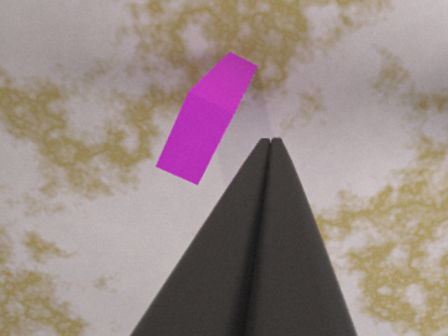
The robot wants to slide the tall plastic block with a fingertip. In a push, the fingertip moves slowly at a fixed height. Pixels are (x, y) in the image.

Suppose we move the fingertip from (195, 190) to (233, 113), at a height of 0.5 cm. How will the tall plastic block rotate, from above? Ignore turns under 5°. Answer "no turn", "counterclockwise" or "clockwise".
counterclockwise
